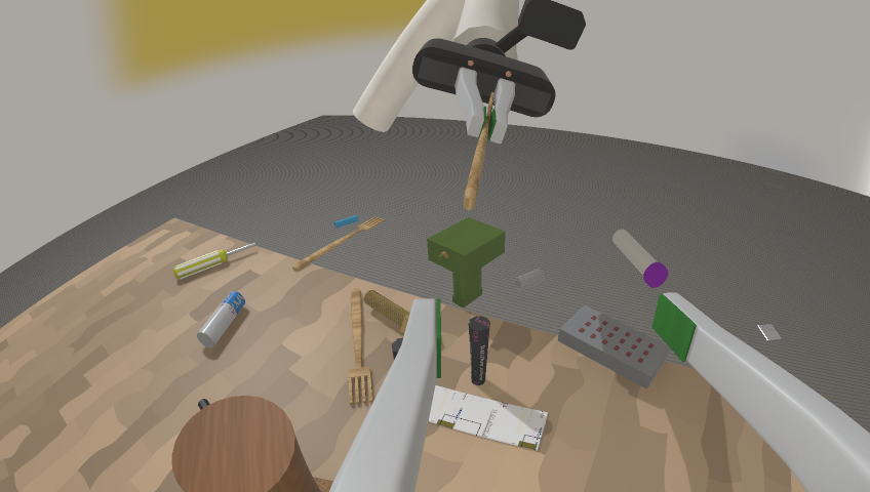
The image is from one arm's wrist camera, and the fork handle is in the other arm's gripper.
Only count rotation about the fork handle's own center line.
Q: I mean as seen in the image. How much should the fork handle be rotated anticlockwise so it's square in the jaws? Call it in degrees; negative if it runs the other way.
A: -11
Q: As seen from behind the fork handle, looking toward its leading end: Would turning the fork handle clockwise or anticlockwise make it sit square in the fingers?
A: anticlockwise
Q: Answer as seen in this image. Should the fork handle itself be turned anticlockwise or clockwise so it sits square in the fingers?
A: clockwise
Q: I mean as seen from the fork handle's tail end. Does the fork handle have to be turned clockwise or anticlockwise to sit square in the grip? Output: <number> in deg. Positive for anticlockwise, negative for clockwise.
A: +11
